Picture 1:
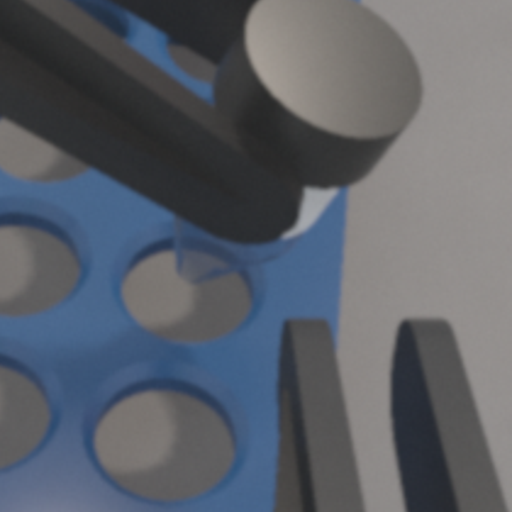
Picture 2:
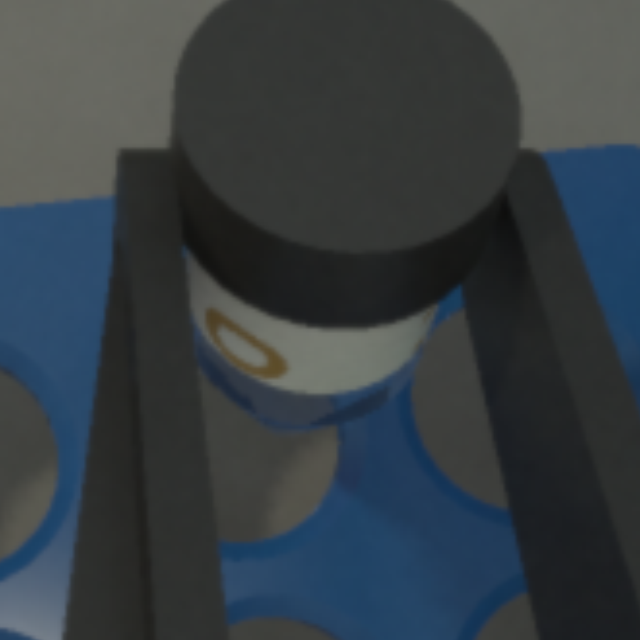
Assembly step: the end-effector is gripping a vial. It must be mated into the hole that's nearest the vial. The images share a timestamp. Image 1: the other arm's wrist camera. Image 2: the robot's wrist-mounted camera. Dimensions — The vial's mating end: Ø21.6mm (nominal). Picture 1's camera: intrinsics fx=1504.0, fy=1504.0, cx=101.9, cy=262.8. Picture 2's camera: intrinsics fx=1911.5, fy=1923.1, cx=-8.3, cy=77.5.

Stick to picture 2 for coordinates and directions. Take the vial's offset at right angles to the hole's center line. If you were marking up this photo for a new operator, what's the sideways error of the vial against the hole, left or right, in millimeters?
Right, 3.6 mm

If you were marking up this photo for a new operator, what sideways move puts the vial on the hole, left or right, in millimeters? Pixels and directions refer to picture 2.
Left, 3.6 mm

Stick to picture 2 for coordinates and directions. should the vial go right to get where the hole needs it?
no

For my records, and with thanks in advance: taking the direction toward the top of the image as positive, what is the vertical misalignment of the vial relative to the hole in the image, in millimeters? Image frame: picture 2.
+0.6 mm

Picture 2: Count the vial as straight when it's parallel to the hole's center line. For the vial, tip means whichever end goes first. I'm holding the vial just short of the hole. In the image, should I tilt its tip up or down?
Up
